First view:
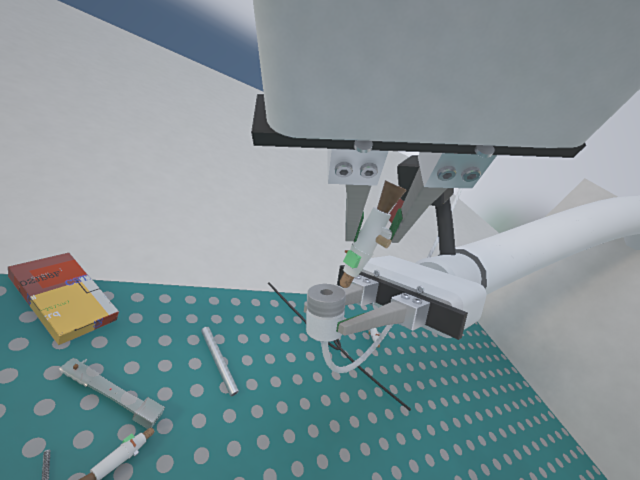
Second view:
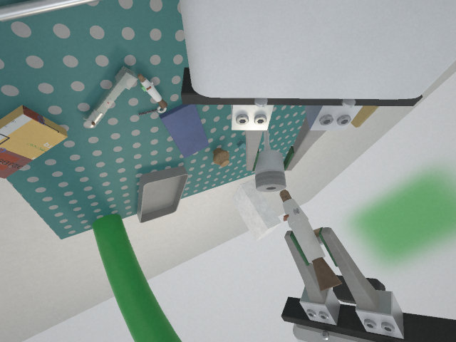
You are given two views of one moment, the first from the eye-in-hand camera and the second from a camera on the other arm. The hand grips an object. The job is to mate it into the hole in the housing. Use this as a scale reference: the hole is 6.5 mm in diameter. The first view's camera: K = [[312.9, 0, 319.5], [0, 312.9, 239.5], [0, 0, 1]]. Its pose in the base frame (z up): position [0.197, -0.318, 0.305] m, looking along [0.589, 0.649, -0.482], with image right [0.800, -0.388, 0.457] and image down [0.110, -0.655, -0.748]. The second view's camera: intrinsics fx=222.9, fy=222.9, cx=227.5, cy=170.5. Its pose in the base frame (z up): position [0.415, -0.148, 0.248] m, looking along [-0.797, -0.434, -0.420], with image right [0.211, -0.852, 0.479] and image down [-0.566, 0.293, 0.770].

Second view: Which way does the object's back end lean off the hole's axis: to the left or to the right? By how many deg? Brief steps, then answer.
Tip at (283, 191)
50 mm back along its center line: (324, 274)
If it were straight, that would be at (293, 279)
The difference has a component of 30.6 px to the right
At about 2.0 px/mm, that's 30.6 / 2.0 = 15.3 mm
Its back end leans asin(15.3 / 50) = 18° that way, so its tip points to the left
Answer: 18° right
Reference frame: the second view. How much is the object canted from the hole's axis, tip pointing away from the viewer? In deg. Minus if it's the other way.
13
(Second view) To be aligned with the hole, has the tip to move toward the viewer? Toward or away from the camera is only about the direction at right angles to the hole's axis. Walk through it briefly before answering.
The second view: tip at (283, 191), hole at (271, 188)
The first view: tip at (343, 285), hole at (326, 292)
Let g be the gap along the axis, d the offset away from the second view's camera, and s the offset to the right in the second view
s ≈ 7.3 mm
In the second view it looks 2.5 mm out along the axis: 0.97 g + 0.25 d - 0.01 s = 2.5
In the first view it looks 3.6 mm out along the axis: 0.88 g - 0.41 d - 0.22 s = 3.6
Solving: g = 3.8 mm, d = -4.5 mm
Answer: no
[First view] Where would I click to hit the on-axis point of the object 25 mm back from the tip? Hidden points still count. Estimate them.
(365, 243)
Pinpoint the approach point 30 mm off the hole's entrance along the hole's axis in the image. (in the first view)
(329, 236)
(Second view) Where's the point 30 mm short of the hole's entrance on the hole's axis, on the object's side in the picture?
(275, 235)
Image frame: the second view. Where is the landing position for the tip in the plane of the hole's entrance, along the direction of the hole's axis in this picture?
(282, 185)
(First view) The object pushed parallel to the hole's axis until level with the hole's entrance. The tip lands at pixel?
(343, 292)
